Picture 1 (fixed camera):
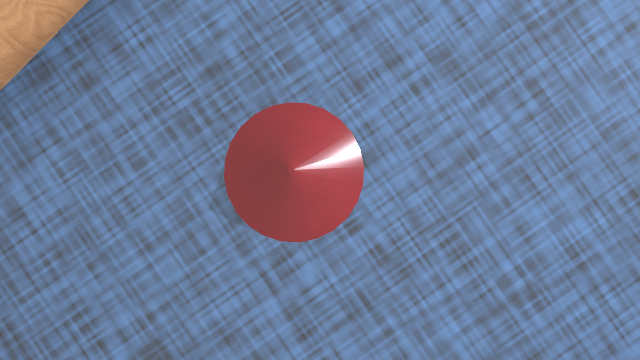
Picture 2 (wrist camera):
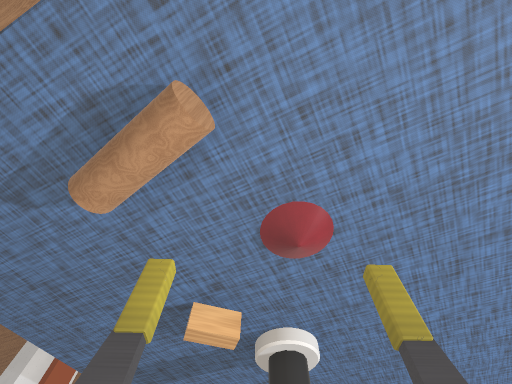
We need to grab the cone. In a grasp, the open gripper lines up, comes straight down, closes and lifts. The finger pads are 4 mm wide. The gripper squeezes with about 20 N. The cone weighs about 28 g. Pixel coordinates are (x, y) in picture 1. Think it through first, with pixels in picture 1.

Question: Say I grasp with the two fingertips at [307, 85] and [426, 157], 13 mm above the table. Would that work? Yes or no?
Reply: Way in: clear.
Between the pads: nothing. They close 25 mm to the side of it.
Answer: No
